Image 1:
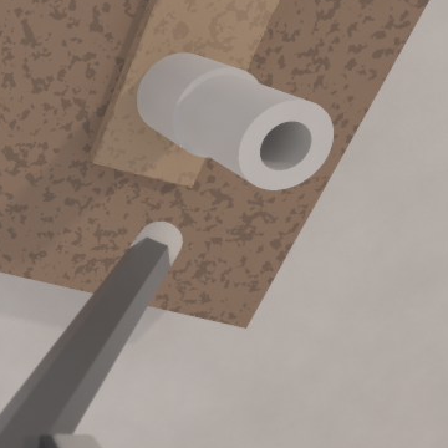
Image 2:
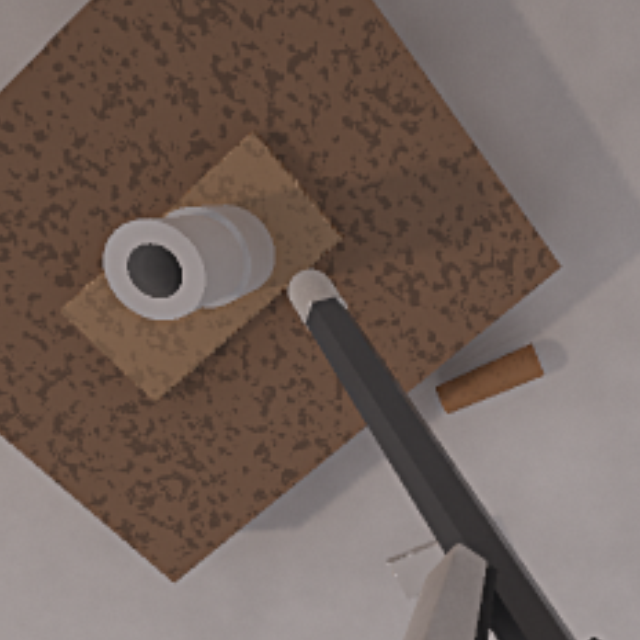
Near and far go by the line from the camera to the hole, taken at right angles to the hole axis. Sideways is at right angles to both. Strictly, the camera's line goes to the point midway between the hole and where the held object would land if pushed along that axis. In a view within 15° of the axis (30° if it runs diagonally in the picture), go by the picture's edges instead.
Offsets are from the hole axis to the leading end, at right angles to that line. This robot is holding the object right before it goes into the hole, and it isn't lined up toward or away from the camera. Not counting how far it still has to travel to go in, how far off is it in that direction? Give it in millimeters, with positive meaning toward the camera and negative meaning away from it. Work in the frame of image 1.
+15.1 mm

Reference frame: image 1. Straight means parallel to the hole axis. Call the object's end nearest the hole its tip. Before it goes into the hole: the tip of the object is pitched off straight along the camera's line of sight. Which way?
Away from the lens

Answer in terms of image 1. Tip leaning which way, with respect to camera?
Away from the camera.

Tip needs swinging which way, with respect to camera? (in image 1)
Toward the camera.

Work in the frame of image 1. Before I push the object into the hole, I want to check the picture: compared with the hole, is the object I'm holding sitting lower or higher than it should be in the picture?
lower

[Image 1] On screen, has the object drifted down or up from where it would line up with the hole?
Down

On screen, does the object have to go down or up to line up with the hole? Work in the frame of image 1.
Up
